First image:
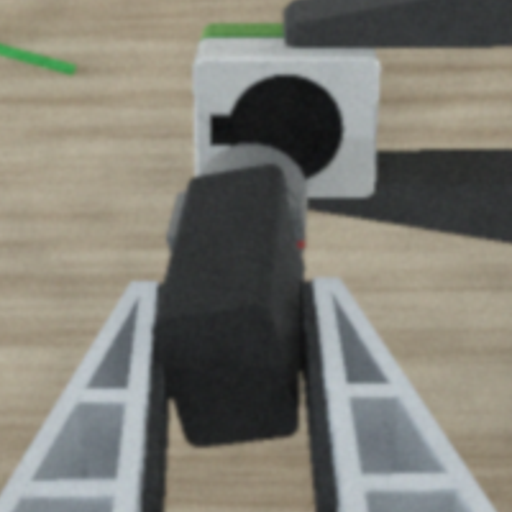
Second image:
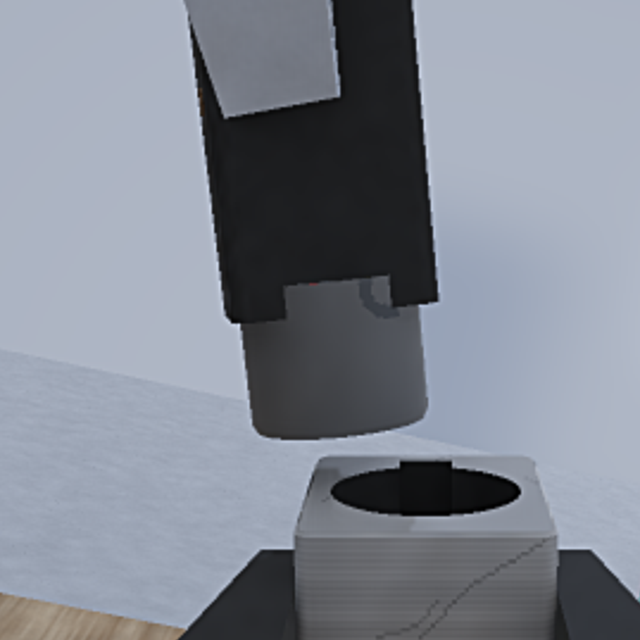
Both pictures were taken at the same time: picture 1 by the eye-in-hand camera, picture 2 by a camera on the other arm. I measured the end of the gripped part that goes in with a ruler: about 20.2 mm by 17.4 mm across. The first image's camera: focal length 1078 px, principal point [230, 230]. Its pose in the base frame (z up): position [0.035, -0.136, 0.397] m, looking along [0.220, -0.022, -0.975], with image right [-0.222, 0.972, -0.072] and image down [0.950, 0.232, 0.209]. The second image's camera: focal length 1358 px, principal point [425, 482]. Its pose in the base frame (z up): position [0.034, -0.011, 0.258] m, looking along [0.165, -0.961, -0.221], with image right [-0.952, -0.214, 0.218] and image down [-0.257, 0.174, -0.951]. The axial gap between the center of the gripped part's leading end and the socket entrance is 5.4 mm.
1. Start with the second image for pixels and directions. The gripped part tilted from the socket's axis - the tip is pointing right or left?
Right
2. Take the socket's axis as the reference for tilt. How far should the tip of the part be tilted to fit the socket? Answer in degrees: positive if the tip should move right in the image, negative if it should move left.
-5°
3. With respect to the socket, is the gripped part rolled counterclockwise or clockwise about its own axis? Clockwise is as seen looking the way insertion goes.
Counterclockwise
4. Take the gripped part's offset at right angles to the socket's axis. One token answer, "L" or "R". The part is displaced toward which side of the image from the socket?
L
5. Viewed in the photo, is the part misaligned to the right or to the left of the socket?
Left
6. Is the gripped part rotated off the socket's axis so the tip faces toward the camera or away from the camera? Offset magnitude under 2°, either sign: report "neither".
Toward
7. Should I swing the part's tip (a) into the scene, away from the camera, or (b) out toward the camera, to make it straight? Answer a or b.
a
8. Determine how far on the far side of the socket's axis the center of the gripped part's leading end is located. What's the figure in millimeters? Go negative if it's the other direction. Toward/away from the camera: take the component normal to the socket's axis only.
+5
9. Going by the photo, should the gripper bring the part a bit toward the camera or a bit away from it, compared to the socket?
A bit toward the camera, 5 mm.
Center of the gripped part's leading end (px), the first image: [251, 192]
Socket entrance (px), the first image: [285, 130]
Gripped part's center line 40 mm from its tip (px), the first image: [231, 343]
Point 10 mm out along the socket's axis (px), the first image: [285, 152]
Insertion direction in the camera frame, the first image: [0.04, -0.42, 0.91]
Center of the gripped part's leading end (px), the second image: [341, 423]
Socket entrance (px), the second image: [425, 490]
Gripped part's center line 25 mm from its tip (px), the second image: [313, 163]
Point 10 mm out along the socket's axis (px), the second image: [425, 387]
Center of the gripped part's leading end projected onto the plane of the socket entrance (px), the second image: [342, 476]
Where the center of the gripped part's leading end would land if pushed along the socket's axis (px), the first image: [252, 179]
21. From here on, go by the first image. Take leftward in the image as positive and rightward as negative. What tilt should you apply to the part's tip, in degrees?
2°
